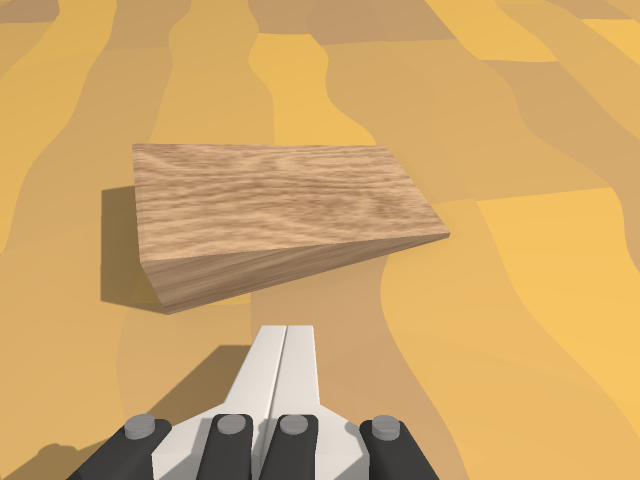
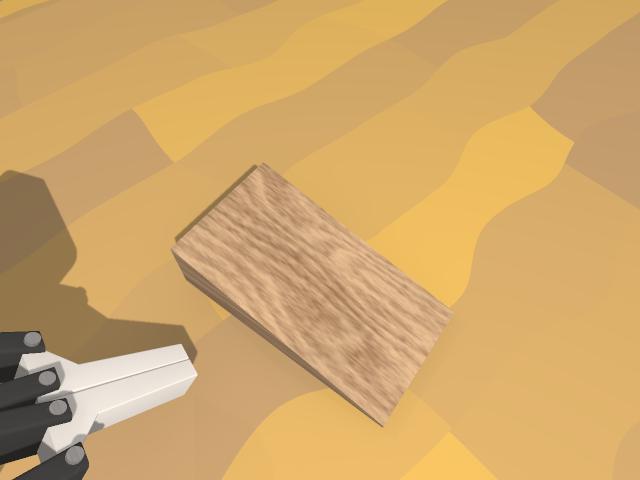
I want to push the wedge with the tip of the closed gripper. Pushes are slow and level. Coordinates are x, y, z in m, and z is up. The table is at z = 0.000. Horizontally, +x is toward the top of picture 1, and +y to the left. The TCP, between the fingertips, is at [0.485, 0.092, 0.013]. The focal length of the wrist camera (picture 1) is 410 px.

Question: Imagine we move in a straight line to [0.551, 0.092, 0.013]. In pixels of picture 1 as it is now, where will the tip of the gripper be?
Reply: [295, 191]

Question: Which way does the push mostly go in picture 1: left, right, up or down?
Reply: up

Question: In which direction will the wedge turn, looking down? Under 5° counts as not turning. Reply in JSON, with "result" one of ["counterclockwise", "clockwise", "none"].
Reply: {"result": "counterclockwise"}
